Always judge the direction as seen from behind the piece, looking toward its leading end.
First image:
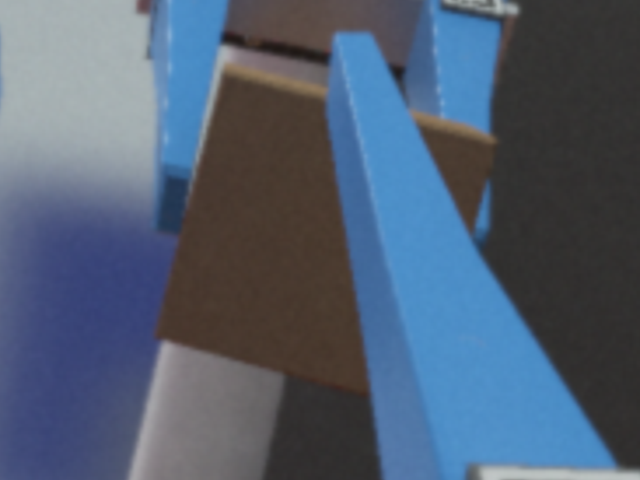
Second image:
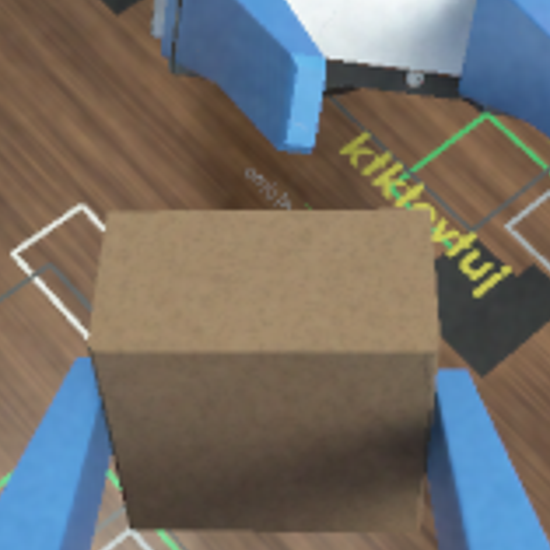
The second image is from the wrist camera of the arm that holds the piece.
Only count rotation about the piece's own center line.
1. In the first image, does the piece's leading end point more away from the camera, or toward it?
toward
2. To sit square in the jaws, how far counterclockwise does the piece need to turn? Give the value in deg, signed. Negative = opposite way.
-3.2
